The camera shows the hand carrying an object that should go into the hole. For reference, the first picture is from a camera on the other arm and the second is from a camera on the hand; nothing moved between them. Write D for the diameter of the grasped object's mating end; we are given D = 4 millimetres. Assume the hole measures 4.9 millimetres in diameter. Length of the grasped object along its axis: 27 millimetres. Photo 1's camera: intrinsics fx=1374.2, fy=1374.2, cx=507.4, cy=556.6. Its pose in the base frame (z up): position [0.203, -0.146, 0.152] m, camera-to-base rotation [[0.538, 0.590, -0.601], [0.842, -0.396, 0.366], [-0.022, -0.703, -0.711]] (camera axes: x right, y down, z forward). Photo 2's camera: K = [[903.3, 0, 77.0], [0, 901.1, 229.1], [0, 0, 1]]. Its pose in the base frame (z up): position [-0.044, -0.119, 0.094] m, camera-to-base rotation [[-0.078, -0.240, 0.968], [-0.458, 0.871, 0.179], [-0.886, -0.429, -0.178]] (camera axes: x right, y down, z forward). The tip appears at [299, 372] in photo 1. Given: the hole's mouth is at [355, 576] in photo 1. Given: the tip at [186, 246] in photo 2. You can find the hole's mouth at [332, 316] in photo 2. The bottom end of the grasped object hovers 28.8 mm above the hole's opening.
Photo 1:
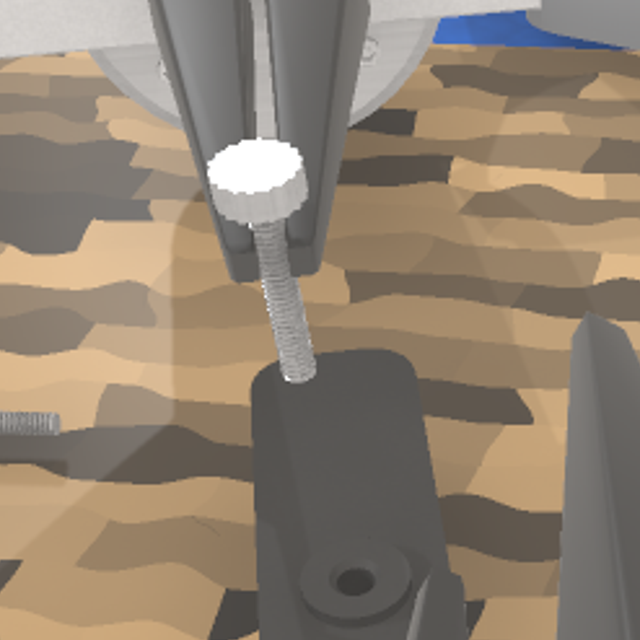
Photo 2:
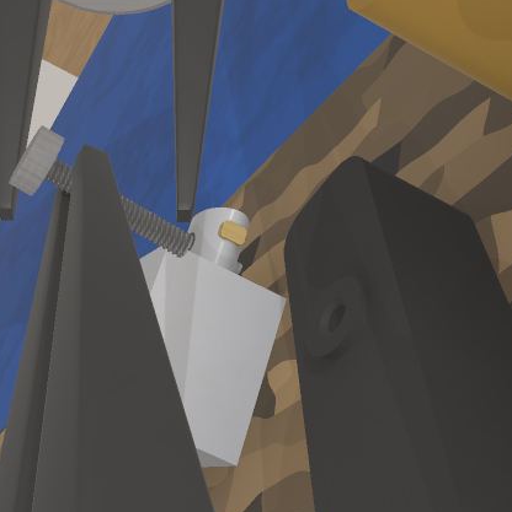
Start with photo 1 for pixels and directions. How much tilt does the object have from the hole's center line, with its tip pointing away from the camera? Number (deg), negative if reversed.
+3.3
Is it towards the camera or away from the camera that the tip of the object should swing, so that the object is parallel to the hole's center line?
Towards
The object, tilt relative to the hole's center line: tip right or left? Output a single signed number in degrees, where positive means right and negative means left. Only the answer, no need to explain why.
+2.3
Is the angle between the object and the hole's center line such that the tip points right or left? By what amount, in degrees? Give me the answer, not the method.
2.3° right
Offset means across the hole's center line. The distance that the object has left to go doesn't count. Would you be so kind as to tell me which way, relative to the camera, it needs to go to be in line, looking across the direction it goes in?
Toward the camera
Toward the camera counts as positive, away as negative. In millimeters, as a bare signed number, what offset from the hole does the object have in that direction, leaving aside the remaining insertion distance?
-5.7
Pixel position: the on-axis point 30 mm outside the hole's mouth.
[328, 390]
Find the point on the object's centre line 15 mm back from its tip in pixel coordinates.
[276, 265]
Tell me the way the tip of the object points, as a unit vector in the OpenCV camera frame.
[0.05, 0.66, 0.75]
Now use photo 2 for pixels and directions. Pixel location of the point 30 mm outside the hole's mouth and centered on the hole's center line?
[169, 236]
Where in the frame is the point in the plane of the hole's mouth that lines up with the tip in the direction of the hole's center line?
[348, 326]
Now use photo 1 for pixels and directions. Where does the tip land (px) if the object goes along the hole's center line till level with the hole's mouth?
[328, 549]
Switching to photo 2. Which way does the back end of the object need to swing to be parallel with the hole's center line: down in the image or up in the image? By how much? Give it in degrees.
3.6° down
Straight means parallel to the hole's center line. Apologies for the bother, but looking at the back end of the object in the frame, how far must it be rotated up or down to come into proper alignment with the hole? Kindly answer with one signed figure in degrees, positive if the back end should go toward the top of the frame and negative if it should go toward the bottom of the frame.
-3.6°
